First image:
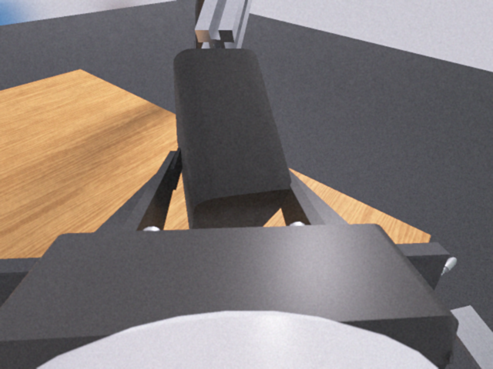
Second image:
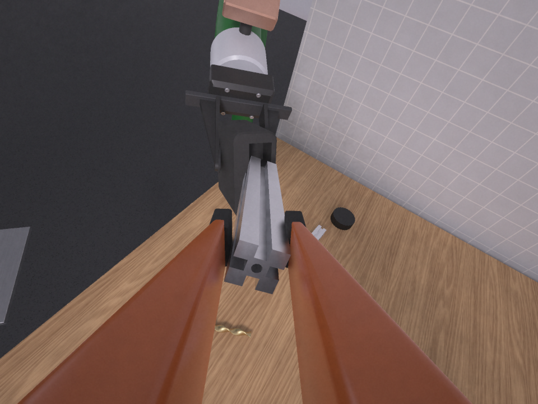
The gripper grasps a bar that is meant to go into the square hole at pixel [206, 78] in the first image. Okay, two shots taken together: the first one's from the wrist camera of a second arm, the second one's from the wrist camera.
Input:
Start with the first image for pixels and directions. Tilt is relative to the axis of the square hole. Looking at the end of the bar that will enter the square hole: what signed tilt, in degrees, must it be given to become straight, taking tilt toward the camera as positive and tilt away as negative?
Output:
-5°
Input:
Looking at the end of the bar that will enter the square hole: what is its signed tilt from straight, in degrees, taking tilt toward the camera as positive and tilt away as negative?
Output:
5°
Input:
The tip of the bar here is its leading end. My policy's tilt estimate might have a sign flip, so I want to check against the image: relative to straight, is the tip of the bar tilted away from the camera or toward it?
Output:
The tip is tilted toward the camera.
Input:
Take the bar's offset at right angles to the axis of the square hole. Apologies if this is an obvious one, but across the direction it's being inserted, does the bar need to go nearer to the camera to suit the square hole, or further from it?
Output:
nearer
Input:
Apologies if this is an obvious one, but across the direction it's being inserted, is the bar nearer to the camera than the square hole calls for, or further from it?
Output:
further
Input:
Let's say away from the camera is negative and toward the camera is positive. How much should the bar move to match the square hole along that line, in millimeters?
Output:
+8.1 mm
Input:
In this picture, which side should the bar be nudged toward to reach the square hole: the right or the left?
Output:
It should be nudged toward the left.
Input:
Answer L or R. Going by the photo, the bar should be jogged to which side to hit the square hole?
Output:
L
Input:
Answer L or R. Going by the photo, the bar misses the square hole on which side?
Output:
R
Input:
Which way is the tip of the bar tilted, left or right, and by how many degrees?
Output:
Left, 20 degrees
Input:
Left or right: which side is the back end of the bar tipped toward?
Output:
Right
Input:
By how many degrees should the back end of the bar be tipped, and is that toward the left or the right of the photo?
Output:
20°, toward the left.
